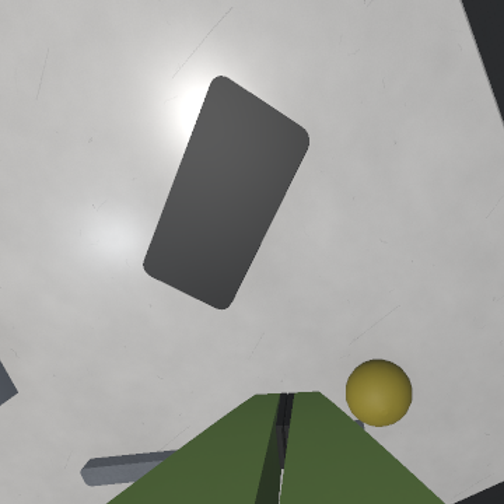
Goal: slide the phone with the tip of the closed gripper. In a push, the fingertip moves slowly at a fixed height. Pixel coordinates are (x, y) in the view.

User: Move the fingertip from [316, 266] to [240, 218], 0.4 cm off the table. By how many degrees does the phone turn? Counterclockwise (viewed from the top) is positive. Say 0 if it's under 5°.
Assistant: 0
